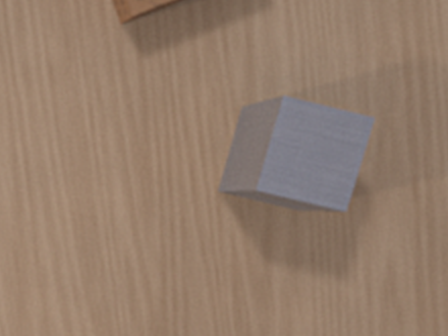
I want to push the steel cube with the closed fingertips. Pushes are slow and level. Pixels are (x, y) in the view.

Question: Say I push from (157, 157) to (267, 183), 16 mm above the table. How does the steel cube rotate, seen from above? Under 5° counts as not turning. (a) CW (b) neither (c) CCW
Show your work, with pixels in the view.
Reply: In the view, it goes mostly right.
The center of mass is at (291, 156). Projected to the push's height, it's at (297, 156).
The push's line passes below the center of mass.
Pushing right, below the center of mass, turns it counterclockwise.
Answer: c
